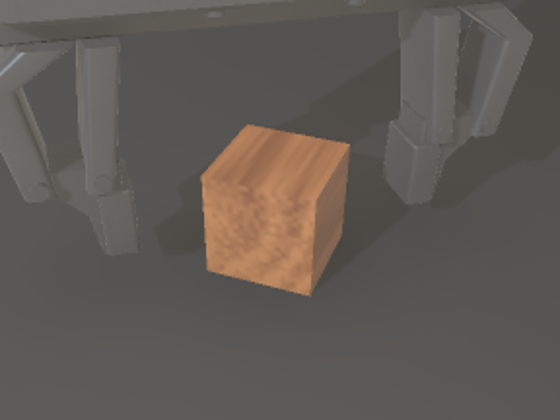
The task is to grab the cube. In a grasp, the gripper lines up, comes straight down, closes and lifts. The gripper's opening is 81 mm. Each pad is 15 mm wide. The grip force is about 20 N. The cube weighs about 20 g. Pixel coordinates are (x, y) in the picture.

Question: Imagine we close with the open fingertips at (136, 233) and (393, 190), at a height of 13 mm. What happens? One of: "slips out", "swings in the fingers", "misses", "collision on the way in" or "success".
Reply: success
